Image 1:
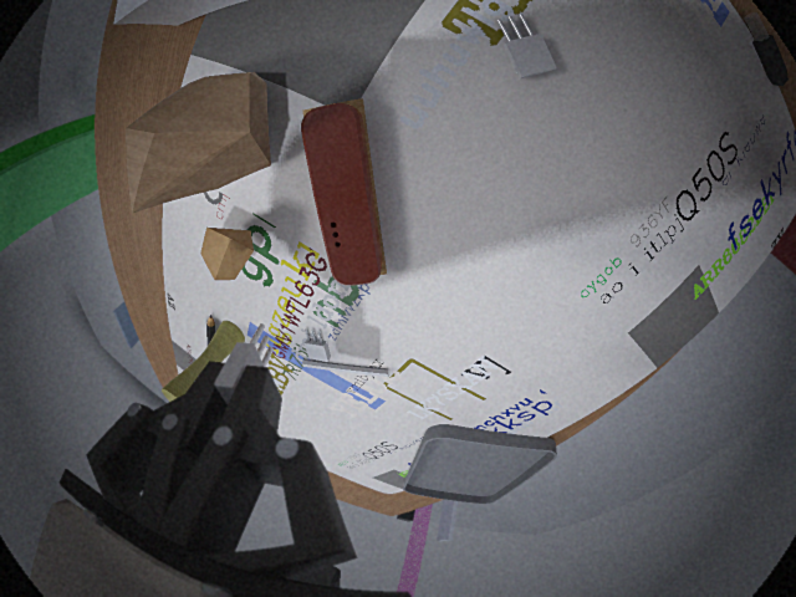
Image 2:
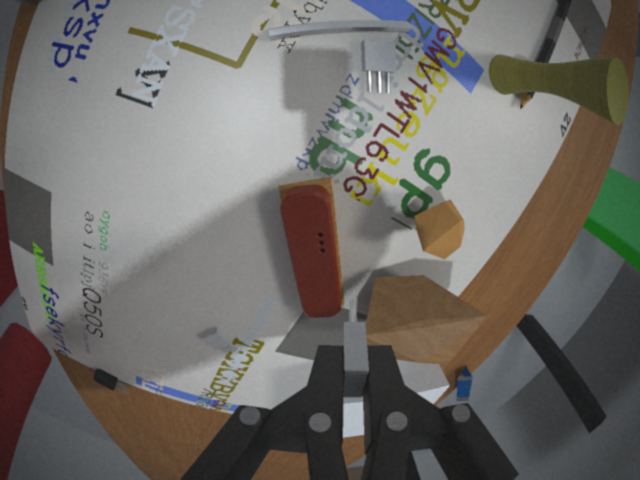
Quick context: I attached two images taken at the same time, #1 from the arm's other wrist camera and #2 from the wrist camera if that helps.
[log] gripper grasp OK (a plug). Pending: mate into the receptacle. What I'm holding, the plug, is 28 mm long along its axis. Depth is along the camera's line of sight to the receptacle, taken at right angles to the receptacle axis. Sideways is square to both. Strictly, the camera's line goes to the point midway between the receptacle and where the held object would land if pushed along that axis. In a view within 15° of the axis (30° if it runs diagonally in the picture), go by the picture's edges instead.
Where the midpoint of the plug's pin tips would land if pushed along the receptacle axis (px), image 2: (346, 225)

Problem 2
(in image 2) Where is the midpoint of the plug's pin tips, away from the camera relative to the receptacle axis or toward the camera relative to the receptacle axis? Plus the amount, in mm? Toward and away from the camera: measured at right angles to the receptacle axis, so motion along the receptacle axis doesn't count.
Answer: Toward, 10.8 mm

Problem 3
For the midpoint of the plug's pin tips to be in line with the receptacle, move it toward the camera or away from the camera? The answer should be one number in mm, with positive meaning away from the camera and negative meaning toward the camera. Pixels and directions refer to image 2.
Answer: 10.8
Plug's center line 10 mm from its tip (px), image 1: (255, 358)
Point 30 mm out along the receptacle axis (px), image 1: (320, 264)
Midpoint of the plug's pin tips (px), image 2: (351, 312)
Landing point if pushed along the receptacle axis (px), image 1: (311, 255)

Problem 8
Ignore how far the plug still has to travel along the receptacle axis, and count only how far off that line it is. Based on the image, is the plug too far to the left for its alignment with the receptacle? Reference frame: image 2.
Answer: No
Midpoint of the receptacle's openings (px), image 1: (335, 235)

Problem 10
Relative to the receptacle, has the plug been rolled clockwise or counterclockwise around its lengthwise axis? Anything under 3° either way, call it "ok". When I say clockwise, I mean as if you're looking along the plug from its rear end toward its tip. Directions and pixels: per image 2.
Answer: Clockwise

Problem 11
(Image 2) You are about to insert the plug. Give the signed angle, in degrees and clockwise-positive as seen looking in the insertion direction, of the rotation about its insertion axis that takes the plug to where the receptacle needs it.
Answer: -6°
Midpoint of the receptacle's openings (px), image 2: (321, 243)
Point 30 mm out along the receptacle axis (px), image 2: (318, 278)
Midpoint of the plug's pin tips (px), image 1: (266, 337)
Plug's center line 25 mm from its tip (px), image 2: (353, 376)

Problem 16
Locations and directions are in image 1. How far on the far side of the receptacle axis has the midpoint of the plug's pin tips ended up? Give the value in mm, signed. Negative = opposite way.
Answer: 16.4

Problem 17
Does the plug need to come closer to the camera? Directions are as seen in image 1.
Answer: Yes.

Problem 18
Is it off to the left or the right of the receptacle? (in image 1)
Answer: left

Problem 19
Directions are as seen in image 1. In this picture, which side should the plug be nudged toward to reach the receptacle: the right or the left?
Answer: It should be nudged toward the right.
